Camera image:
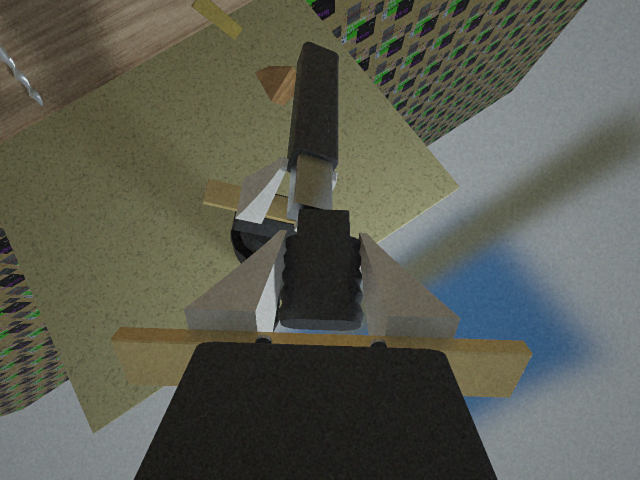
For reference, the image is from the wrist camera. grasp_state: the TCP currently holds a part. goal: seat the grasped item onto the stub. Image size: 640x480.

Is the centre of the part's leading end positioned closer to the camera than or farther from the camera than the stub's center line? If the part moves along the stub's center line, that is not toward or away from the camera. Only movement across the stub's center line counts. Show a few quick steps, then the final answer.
Leading end at (323, 220), stub at (308, 214)
Gap along the axis ≈ 1.1 mm
Pushed straight on, it lands at (323, 218)
Its miss has a component of 3.1 px farther from the camera
Scale that way ≈ 0.96 px/mm
Offset = 3.1 / 0.96 = 3.2 mm
Answer: farther
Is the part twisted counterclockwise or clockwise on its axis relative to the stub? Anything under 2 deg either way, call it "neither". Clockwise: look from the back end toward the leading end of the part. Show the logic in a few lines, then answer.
Across its leading end, its midline runs from (299, 219) to (347, 220)
Matched to the stub, that would run from (300, 214) to (345, 225)
So it's rolled about 20° counterclockwise
Answer: counterclockwise
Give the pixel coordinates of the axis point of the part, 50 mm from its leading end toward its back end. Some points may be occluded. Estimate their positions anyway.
(321, 306)
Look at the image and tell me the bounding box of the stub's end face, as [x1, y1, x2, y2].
[285, 202, 333, 226]
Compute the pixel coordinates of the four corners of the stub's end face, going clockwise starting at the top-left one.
(294, 202), (333, 211), (322, 226), (285, 217)
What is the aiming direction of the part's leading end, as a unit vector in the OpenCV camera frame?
[0.03, -0.88, 0.48]
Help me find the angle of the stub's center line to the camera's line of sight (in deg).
57 deg
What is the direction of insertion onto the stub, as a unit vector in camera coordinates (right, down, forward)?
[0.03, -0.88, 0.48]
